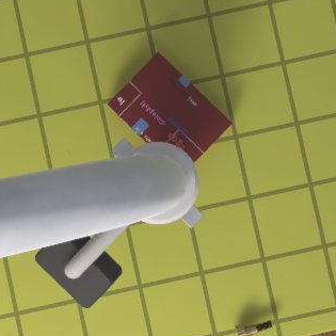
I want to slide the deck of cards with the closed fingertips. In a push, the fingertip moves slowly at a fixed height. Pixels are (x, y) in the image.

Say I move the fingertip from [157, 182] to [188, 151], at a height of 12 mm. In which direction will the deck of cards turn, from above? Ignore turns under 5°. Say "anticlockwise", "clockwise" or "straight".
anticlockwise
